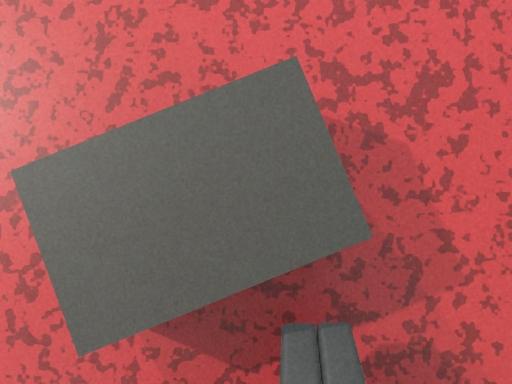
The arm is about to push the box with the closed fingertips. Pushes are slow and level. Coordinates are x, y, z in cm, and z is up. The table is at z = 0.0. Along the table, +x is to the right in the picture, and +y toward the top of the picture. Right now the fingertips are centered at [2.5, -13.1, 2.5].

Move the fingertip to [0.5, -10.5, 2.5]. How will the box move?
It slides along with almost no turn.

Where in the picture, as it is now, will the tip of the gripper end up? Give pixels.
[222, 239]

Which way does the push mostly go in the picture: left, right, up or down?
up
